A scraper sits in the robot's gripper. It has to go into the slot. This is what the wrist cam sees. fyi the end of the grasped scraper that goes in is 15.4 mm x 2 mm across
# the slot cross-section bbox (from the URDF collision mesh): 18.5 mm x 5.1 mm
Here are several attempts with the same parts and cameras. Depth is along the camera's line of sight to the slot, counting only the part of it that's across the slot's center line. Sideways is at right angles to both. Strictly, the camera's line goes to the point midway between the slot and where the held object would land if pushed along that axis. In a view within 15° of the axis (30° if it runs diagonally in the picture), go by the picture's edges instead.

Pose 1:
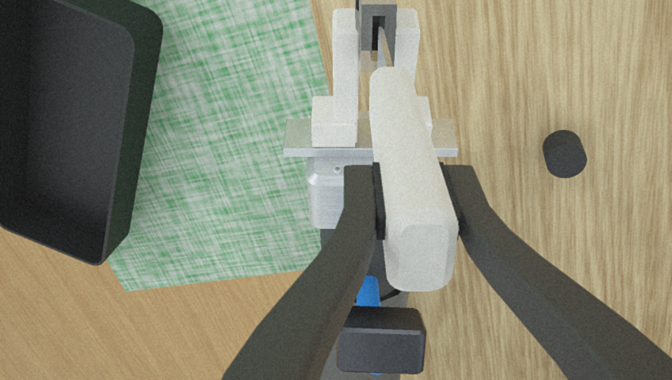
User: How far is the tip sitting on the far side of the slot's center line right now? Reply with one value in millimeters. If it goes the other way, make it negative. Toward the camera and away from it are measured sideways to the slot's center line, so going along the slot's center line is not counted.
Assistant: 0

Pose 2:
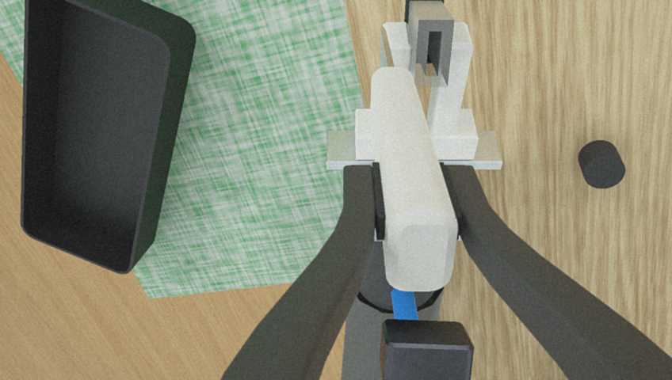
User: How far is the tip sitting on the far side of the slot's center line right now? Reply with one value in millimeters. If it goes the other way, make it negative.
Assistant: -12

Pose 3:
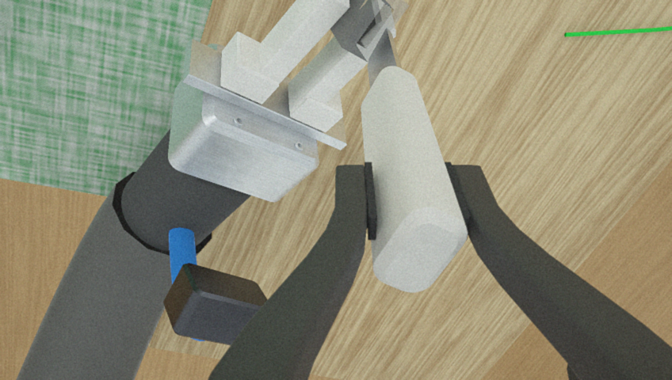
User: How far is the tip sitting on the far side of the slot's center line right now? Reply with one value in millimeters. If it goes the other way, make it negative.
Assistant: 4

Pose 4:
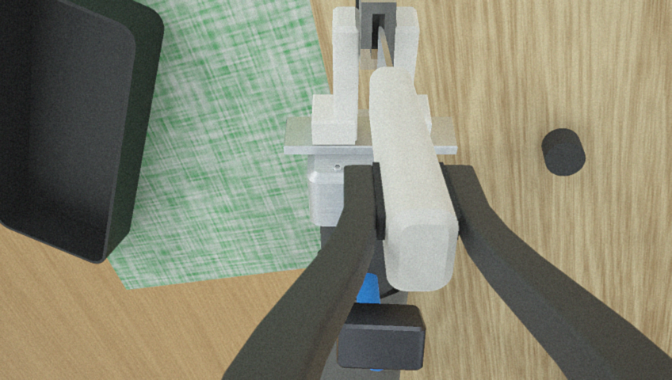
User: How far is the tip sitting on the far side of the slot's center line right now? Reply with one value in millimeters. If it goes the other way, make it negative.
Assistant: 0

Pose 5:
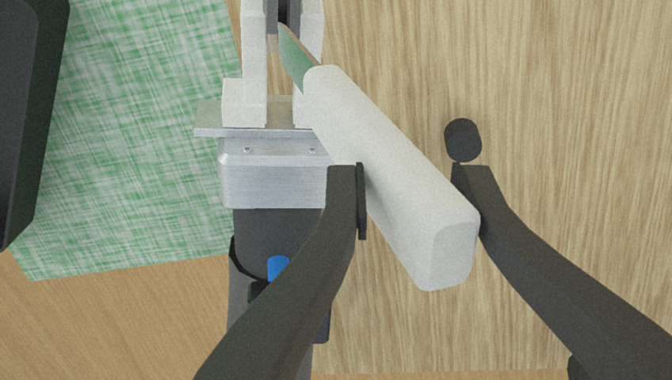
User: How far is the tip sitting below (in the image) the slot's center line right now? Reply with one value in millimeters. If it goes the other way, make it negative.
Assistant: 0

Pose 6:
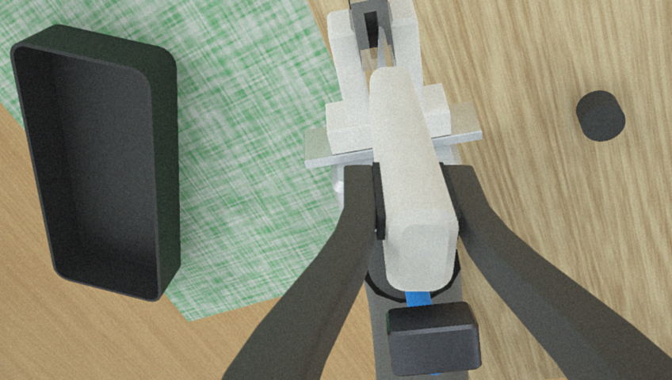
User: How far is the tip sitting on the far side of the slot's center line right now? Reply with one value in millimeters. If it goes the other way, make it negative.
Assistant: 3

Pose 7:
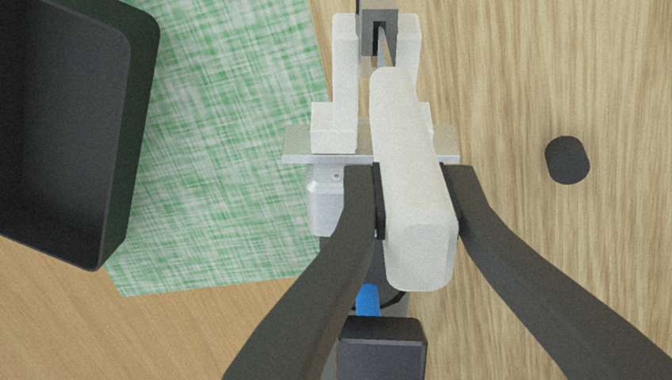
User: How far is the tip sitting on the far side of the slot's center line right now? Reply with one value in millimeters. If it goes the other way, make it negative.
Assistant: -1

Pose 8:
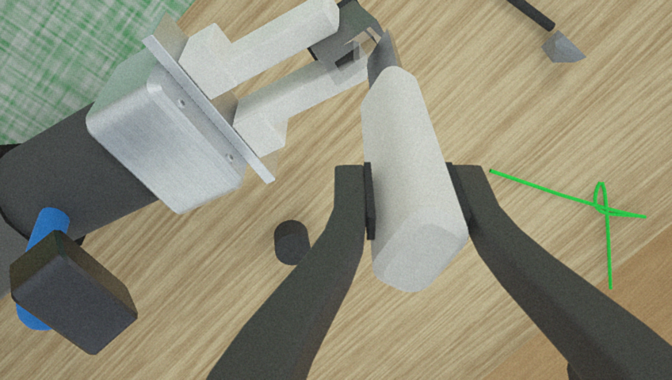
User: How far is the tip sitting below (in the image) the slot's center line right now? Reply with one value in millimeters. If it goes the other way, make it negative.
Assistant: -5
